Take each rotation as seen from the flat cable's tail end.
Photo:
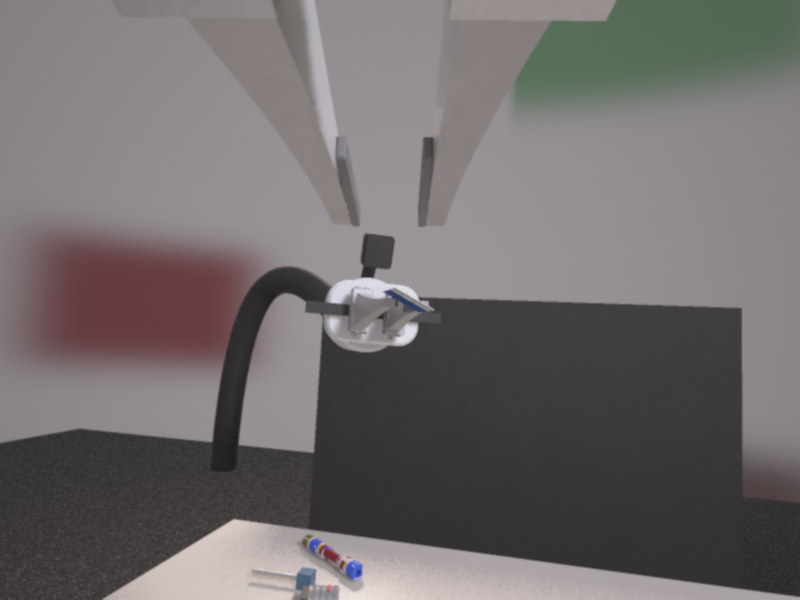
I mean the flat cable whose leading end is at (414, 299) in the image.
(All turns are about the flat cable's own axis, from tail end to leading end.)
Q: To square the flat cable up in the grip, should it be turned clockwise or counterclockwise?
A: clockwise
